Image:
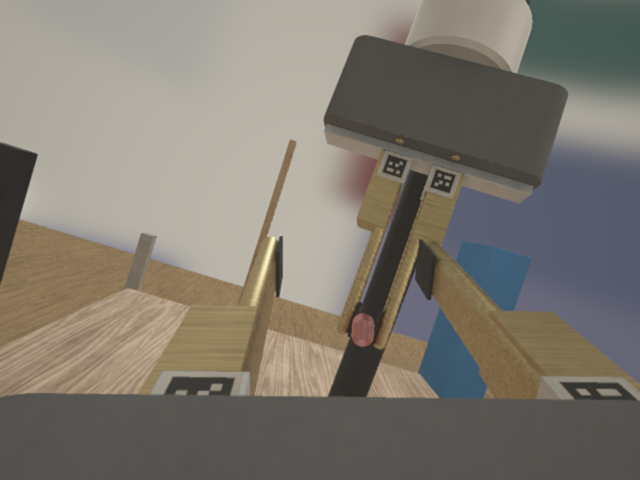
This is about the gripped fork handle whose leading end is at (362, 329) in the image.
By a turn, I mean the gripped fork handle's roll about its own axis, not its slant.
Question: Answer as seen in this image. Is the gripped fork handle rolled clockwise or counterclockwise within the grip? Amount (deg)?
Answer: counterclockwise, 17 degrees

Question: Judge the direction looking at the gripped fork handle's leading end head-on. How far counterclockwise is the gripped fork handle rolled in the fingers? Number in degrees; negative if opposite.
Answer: 17

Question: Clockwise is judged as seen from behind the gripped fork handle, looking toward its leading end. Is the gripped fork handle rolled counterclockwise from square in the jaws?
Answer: no

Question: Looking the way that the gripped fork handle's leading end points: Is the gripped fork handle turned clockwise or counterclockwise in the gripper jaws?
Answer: clockwise
